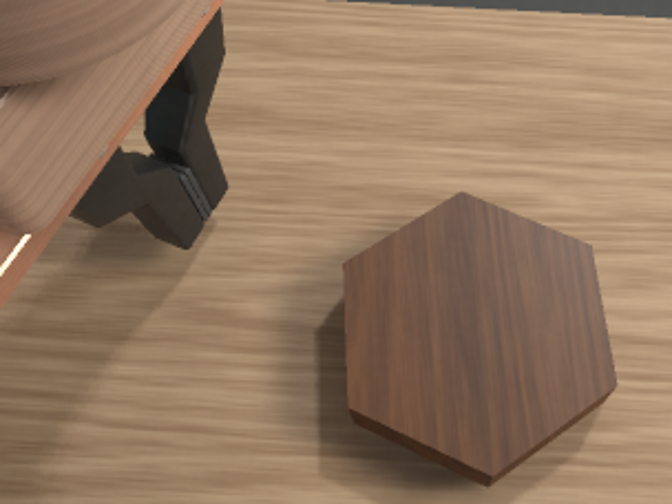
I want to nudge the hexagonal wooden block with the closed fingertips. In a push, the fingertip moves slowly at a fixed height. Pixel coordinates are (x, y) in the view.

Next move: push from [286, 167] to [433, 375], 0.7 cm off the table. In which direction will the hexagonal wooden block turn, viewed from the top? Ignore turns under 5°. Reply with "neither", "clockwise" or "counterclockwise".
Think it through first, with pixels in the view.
In the view, it goes mostly down.
The center of mass is at [474, 333].
The push's line passes left of the center of mass.
Pushing down, left of the center of mass, turns it counterclockwise.
Answer: counterclockwise
